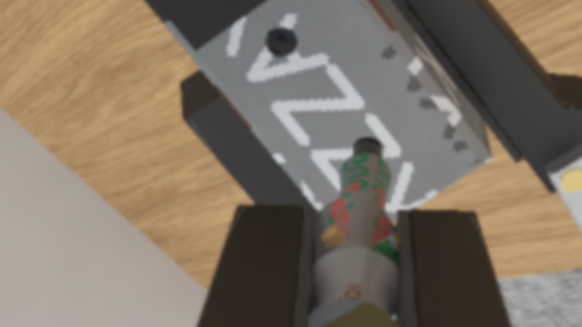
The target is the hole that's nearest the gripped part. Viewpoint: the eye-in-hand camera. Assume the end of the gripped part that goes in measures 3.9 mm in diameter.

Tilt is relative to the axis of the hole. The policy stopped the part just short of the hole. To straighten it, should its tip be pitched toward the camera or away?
Its tip should be pitched away from the camera.

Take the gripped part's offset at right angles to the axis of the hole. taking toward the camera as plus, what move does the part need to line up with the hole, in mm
-5 mm

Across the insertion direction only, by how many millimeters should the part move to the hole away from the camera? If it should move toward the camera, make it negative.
+5 mm

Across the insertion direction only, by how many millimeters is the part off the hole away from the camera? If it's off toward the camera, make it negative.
-5 mm

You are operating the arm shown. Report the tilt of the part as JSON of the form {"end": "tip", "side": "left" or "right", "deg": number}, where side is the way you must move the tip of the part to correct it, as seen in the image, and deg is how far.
{"end": "tip", "side": "left", "deg": 2}

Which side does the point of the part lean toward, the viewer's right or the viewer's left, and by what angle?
The viewer's right, 2°

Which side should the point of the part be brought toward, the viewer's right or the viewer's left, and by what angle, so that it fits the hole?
The viewer's left, 2°
